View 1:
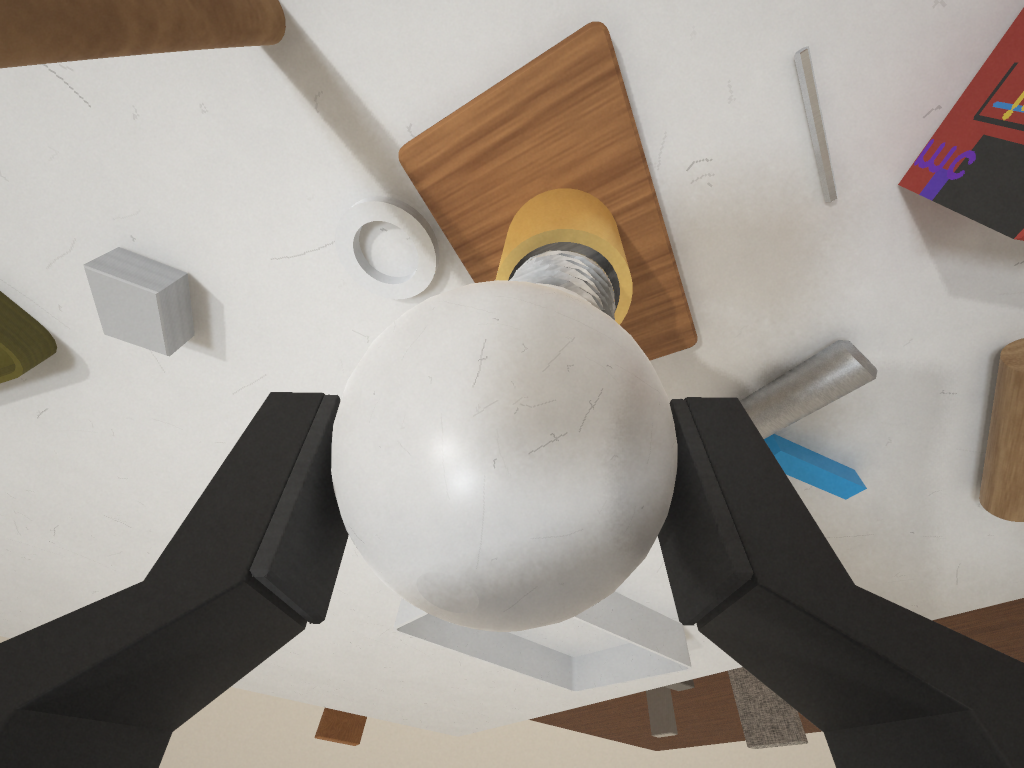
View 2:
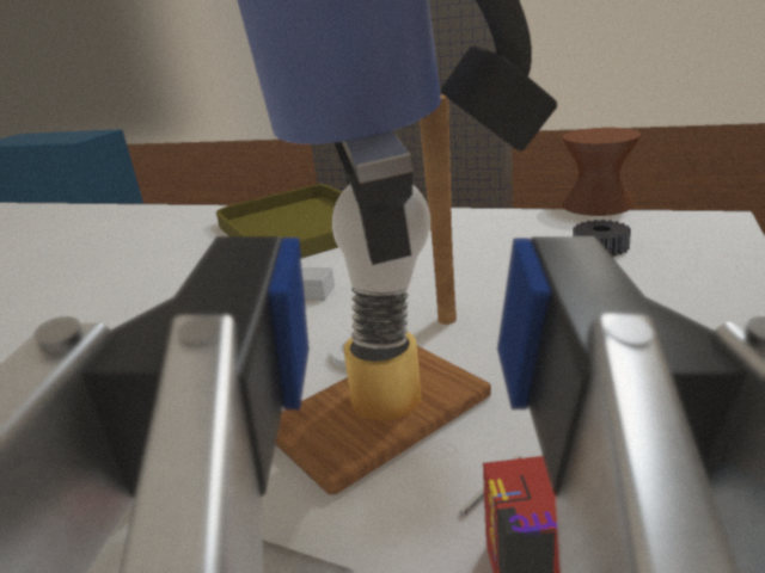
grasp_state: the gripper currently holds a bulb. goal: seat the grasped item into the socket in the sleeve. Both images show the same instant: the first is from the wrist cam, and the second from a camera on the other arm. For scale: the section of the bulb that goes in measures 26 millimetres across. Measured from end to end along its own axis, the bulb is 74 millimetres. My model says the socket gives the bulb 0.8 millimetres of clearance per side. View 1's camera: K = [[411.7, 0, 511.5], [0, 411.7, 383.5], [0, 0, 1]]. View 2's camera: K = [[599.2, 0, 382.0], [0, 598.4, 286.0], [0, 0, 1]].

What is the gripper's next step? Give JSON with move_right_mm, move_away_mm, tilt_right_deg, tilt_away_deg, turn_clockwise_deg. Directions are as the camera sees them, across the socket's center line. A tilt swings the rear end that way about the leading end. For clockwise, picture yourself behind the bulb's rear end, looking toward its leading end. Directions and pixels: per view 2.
{"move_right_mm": -0.1, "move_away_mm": -0.2, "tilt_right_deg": -7, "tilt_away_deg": -10, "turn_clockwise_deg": 0}

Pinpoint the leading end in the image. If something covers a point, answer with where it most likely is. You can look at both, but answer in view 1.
[561, 302]

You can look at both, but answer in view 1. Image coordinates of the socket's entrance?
[561, 297]

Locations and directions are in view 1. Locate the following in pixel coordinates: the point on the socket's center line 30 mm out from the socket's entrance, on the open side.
[562, 376]

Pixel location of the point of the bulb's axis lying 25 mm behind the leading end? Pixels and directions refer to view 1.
[542, 349]

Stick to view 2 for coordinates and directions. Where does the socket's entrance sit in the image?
[379, 345]

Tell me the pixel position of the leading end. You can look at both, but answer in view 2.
[379, 339]

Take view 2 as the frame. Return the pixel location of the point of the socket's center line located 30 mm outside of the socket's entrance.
[372, 285]

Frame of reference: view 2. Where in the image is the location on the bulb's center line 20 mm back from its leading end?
[380, 297]

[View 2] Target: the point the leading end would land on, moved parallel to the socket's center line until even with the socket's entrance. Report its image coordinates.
[379, 344]

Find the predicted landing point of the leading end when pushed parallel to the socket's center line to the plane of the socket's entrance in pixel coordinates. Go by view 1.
[561, 296]

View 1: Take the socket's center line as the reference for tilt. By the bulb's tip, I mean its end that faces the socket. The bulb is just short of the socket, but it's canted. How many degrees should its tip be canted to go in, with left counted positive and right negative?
+8°
